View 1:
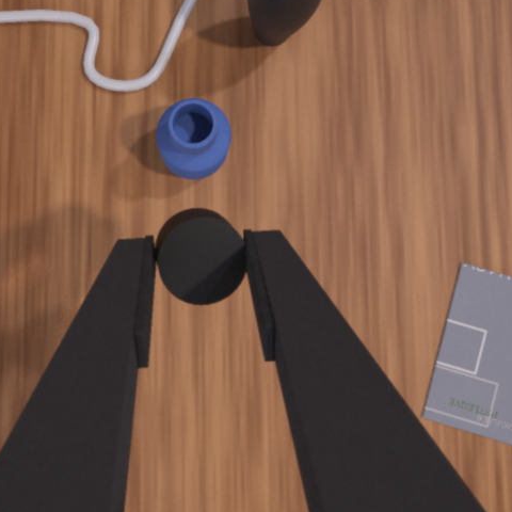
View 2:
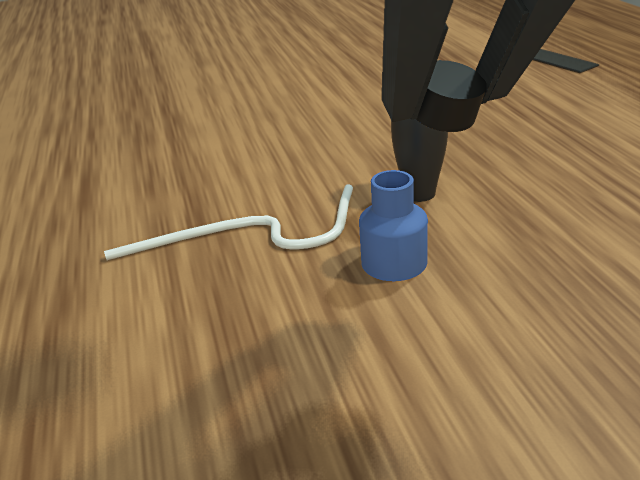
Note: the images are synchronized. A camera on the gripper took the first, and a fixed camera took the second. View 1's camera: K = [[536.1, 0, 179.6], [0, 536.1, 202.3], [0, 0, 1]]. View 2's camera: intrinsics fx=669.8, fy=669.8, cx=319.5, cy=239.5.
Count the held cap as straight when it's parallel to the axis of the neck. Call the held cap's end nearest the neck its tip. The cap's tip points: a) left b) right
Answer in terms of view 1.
a
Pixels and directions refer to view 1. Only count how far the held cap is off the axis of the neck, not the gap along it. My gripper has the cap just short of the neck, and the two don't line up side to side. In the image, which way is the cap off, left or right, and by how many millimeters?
Right, 1 mm
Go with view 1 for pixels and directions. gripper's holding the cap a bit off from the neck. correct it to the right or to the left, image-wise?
to the left
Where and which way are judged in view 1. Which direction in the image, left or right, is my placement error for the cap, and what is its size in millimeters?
Right, 1 mm
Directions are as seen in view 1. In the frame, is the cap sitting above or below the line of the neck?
Below
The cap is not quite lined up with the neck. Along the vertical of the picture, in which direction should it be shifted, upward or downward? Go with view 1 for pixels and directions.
Upward
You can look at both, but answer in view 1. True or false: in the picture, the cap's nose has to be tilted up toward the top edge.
False
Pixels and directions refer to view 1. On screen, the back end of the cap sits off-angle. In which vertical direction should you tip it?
Up
